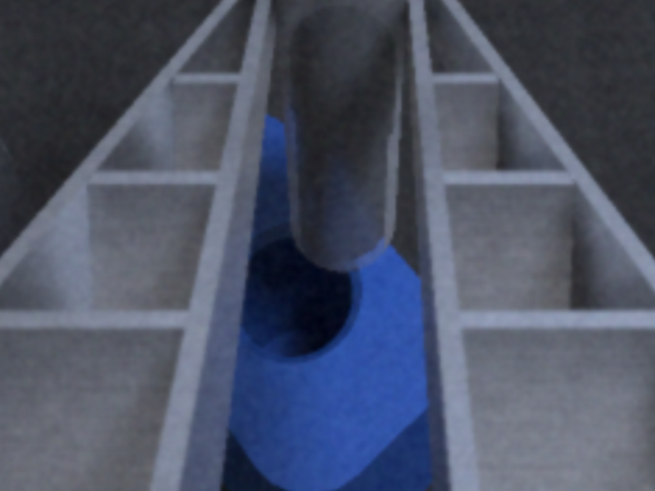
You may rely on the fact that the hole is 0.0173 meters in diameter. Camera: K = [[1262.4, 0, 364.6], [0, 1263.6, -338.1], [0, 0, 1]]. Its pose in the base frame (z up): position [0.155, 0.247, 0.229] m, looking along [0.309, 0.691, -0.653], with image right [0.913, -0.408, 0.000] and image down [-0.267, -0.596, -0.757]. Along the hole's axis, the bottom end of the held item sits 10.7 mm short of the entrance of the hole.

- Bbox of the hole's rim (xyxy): [235, 232, 352, 352]

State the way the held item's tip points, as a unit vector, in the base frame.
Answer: [-0.01, 0.00, -1.00]
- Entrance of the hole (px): (293, 290)
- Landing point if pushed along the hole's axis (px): (343, 255)

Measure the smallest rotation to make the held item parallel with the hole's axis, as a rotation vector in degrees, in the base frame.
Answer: [0, 0, 0]
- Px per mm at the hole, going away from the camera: 7.0

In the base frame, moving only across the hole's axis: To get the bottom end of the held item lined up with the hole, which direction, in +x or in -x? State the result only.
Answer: -x

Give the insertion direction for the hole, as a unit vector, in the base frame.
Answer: [0.00, 0.00, -1.00]

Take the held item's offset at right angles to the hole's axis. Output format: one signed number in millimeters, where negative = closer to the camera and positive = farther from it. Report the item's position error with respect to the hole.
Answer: 4.5
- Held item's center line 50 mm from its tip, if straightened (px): (338, 24)
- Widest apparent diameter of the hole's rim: 122 px
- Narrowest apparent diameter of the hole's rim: 116 px
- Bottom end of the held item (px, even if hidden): (342, 221)
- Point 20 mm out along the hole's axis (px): (288, 226)
